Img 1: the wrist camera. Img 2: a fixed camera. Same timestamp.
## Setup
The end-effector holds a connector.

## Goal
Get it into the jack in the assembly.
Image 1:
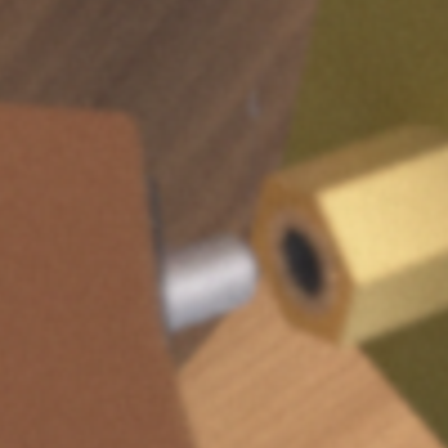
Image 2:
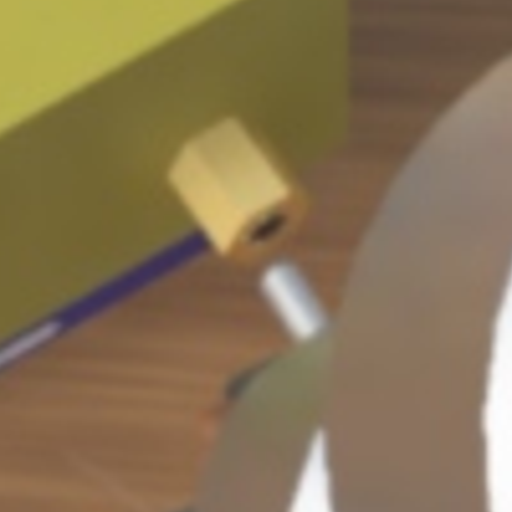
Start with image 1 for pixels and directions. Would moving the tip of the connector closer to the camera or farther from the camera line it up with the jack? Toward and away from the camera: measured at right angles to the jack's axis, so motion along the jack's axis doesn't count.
Farther
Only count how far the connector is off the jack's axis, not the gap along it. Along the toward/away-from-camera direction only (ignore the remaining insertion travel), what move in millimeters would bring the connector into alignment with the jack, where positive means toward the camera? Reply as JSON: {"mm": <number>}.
{"mm": -2}
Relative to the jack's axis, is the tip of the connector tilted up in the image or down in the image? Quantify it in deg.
Down, 1°
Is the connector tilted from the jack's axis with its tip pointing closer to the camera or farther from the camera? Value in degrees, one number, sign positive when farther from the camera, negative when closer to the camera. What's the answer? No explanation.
2
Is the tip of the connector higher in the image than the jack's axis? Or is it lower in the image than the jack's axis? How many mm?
Higher, 1 mm
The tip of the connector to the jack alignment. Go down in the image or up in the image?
Down
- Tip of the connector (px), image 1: [241, 266]
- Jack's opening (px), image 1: [302, 262]
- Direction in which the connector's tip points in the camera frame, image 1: [0.87, -0.29, 0.40]
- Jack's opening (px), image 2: [267, 228]
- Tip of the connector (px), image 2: [275, 271]
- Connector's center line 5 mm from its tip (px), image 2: [301, 311]
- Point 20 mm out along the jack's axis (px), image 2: [380, 384]
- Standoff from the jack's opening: 5 mm
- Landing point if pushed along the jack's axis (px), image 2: [250, 236]
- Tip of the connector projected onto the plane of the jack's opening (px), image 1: [311, 240]
